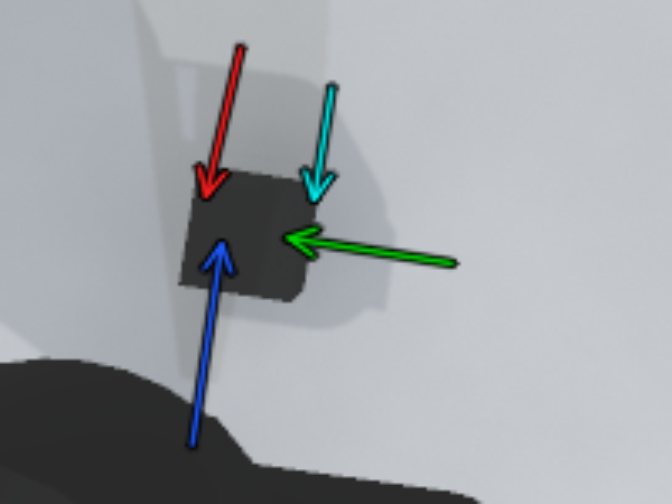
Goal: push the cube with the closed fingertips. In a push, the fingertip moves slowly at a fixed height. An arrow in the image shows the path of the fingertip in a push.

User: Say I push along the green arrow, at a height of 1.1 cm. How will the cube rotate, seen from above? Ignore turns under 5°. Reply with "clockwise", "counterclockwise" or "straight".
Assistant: straight

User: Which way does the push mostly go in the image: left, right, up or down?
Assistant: left

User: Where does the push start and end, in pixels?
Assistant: From (453, 263) to (288, 238)
